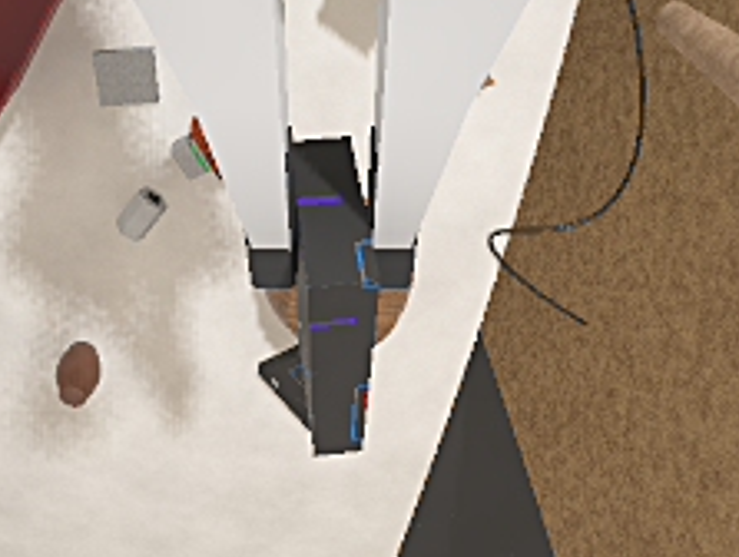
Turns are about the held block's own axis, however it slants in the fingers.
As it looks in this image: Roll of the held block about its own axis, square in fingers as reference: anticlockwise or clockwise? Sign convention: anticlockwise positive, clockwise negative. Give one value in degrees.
+8
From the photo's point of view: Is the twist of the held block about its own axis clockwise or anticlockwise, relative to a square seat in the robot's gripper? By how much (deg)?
Anticlockwise, 8 degrees
